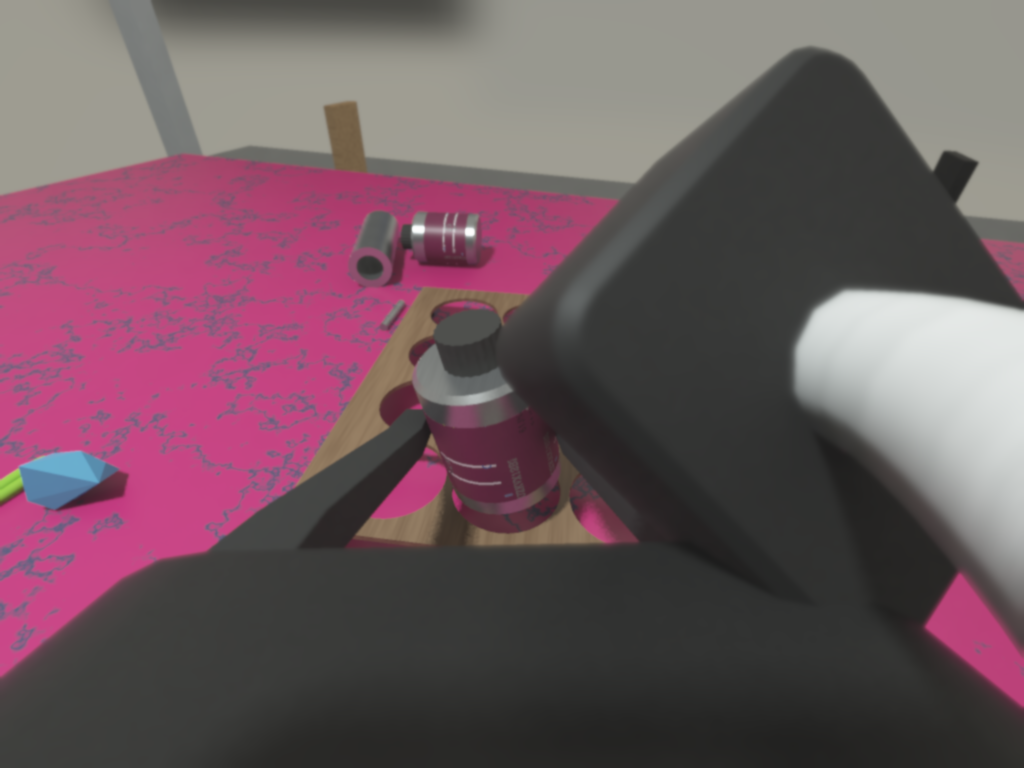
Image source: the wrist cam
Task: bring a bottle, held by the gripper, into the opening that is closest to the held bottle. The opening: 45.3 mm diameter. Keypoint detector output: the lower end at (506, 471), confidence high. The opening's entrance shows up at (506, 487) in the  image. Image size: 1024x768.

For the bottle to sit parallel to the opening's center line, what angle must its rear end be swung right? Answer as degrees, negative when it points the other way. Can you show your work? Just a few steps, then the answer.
Lower end at (506, 471)
50 mm back along its center line: (479, 372)
If it were straight, that would be at (508, 369)
The difference has a component of 29.2 px left
At about 2.95 px/mm, that's 29.2 / 2.95 = 9.9 mm
Its rear end leans asin(9.9 / 50) = 11° that way, so its lower end points right
=> 11
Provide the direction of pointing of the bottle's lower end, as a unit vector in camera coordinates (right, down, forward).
[0.18, 0.78, 0.59]
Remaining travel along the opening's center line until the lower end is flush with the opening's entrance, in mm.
11.6 mm
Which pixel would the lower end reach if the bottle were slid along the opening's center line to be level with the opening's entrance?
(506, 491)
